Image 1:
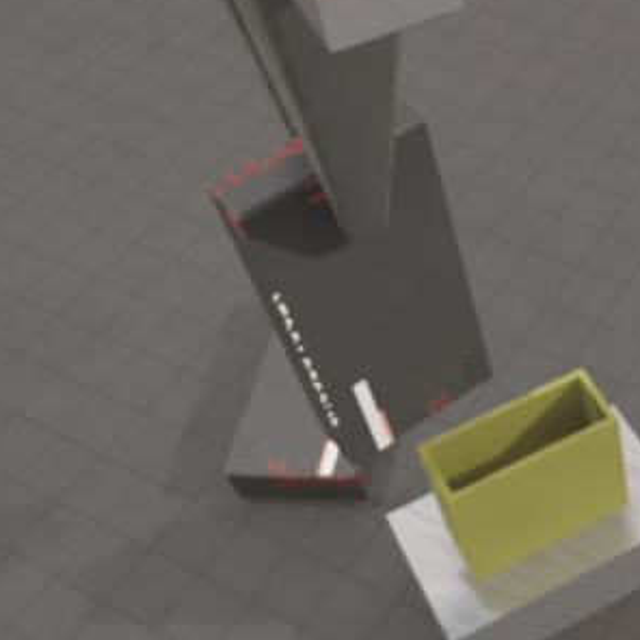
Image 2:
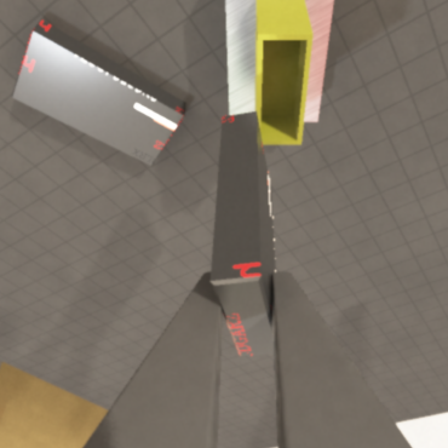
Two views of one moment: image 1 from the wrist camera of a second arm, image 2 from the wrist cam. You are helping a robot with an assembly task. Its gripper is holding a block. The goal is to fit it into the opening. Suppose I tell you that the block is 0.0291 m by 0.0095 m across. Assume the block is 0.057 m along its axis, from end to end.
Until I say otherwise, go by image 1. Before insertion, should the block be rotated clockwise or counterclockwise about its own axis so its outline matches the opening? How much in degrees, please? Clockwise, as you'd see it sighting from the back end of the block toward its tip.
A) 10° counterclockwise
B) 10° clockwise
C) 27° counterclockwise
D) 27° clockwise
B
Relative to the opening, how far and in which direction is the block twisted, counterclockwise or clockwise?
It's twisted 10° counterclockwise.
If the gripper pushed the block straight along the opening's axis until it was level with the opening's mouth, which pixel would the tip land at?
(420, 433)
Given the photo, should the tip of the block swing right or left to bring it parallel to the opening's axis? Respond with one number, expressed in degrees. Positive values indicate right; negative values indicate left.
0
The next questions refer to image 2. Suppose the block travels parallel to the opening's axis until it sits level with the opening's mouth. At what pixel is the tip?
(248, 139)
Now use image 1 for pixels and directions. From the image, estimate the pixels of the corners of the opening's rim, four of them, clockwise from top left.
(426, 448), (578, 376), (608, 417), (452, 494)
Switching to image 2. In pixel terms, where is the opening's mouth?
(281, 94)
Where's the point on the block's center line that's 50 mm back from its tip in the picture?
(249, 293)
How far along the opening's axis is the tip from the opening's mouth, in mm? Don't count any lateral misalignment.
8.0 mm
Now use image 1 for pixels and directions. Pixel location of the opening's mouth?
(517, 433)
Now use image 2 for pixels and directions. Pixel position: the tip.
(248, 155)
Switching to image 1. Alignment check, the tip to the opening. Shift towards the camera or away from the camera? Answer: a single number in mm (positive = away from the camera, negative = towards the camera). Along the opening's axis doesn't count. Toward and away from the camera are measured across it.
-6.3
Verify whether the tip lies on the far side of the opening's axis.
Yes
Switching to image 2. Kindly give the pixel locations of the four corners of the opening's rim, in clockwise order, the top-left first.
(262, 39), (307, 39), (297, 140), (260, 140)
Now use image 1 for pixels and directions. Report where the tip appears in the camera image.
(410, 406)
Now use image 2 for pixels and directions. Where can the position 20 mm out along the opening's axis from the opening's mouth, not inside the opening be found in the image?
(285, 135)
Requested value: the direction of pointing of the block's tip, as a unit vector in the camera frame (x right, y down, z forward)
[0.00, -0.73, 0.68]
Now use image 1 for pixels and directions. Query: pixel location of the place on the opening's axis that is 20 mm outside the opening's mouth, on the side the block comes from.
(500, 361)
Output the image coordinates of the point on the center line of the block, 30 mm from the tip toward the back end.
(367, 288)
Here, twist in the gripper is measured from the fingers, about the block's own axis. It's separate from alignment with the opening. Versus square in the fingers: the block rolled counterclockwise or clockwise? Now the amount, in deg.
Counterclockwise, 10°
